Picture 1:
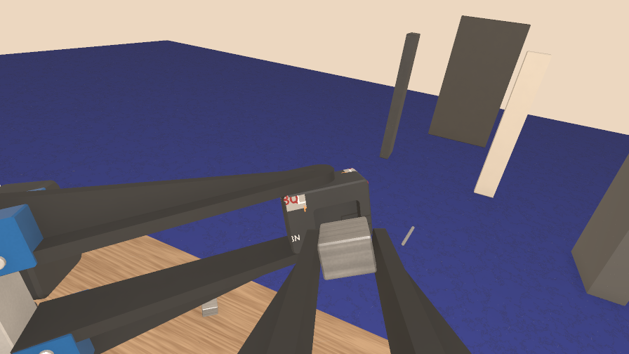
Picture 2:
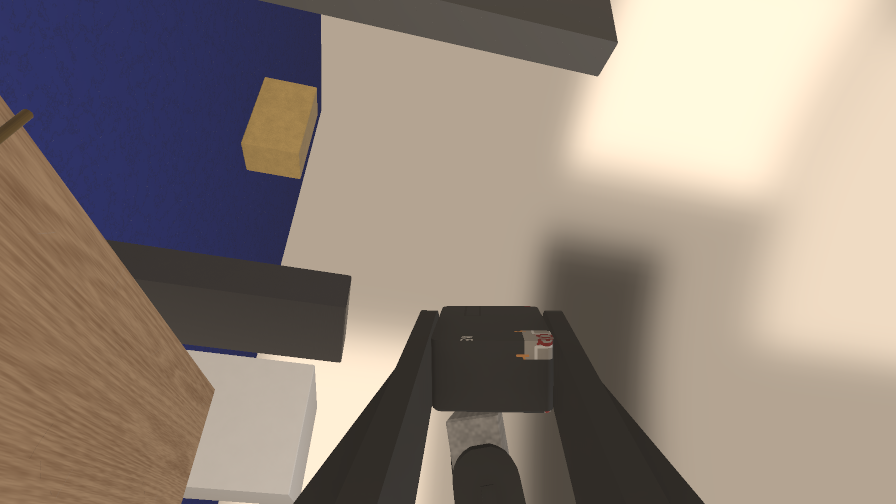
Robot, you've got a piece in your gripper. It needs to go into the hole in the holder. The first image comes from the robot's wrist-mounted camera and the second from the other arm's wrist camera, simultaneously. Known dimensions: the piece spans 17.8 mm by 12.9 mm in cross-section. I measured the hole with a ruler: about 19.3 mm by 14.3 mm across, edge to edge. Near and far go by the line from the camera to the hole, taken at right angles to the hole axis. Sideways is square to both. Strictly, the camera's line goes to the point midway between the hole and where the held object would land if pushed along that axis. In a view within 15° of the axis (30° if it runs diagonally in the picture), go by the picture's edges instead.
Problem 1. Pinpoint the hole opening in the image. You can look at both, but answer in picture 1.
(338, 220)

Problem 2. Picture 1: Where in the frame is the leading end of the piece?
(345, 235)

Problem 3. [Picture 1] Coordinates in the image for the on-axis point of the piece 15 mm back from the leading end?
(346, 251)

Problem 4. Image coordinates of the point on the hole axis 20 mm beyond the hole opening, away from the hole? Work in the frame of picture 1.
(354, 244)

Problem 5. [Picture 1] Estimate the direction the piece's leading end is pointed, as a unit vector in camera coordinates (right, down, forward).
[0.07, -0.20, 0.98]

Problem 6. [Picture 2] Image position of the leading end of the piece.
(474, 410)

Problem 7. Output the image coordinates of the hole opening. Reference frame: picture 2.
(483, 379)

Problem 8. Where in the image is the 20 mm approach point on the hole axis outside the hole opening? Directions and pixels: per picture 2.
(484, 453)

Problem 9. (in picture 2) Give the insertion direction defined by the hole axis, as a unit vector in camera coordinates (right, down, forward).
[-0.01, -0.99, -0.10]

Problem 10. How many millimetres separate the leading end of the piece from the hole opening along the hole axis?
8.5 mm

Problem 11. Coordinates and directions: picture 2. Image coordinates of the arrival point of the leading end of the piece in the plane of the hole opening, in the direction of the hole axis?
(474, 379)

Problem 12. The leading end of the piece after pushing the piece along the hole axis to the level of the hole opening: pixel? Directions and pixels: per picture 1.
(339, 225)

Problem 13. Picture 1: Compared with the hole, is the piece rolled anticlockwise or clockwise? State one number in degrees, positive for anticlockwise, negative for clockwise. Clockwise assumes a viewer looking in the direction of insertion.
3

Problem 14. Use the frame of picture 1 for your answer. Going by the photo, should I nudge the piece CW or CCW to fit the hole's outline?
Nudge it 3° CW.

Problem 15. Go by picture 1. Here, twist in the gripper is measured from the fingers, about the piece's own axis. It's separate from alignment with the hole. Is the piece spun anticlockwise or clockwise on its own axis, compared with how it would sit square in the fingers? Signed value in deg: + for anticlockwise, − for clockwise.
9

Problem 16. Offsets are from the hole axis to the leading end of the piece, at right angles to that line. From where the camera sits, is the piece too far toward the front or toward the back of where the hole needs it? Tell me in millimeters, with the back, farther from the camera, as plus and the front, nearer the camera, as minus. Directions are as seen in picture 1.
+2.3 mm

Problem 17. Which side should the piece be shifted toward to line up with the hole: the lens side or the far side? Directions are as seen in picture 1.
the lens side

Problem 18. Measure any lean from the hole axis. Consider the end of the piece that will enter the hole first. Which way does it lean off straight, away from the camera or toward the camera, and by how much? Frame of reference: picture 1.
Away from the camera, 15°

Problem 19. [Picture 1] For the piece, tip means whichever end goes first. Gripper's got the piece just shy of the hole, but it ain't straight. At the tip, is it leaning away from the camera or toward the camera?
Away

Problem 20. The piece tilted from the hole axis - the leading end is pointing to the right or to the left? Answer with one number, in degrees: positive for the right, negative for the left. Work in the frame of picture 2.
-9

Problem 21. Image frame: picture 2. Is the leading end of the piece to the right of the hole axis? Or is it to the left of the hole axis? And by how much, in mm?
2.4 mm left

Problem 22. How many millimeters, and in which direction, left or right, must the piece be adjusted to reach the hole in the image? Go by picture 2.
2.4 mm, right
